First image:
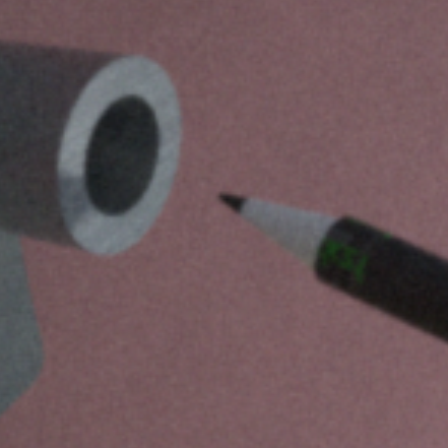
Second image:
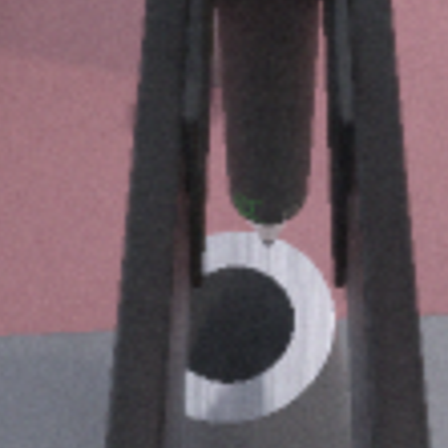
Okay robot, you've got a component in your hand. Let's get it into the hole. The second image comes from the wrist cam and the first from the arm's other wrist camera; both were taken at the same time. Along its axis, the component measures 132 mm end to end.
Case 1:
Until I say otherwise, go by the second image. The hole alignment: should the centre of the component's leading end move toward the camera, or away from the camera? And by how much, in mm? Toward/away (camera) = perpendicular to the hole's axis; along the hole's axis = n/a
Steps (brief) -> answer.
The second image: leading end at (268, 243), hole at (232, 323)
The first image: leading end at (220, 195), hole at (123, 156)
Let g be the gap along the axis, d the offset away from the second image's camera, and s the offset to the right in the second image
s ≈ 7.9 mm
In the second image it looks 8.8 mm out along the axis: 0.43 g + 0.9 d - 0.04 s = 8.8
In the first image it looks 15.8 mm out along the axis: 0.79 g + 0.43 d + 0.44 s = 15.8
Solving: g = 13.6 mm, d = 3.6 mm
=> Toward, 3.6 mm
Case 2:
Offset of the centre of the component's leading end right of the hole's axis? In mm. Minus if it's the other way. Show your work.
Leading end at (268, 243), hole at (232, 323)
Gap along the axis ≈ 13.8 mm
Pushed straight in, it lands at (279, 287)
Its miss has a component of 55.0 px right
Scale that way ≈ 6.93 px/mm
Offset = 55.0 / 6.93 = 7.9 mm
=> 7.9
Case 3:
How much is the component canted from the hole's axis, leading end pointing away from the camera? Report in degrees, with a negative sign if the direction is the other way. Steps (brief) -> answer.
If it were straight, the component would be seen about 28° from end-on
It's seen about 18° from end-on
Its back end leans 28 - 18 = 10° toward the camera, so its leading end points away from the camera
=> 10
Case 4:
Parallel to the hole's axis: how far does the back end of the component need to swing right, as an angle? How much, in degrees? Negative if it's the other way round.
-4
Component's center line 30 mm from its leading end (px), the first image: (377, 268)
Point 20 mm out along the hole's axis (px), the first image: (230, 176)
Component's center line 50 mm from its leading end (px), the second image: (268, 101)
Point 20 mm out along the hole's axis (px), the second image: (212, 260)
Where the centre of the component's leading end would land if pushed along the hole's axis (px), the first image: (149, 181)
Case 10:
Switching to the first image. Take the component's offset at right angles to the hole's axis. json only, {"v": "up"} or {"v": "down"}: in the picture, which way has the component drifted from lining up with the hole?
{"v": "down"}
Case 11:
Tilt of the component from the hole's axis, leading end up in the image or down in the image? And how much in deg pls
Up, 10°
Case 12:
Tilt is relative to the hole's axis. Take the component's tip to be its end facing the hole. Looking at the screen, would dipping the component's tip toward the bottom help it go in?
Yes
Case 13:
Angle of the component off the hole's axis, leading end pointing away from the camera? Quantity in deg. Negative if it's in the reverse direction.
4
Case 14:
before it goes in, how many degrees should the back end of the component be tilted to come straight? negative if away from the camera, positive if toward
-4°
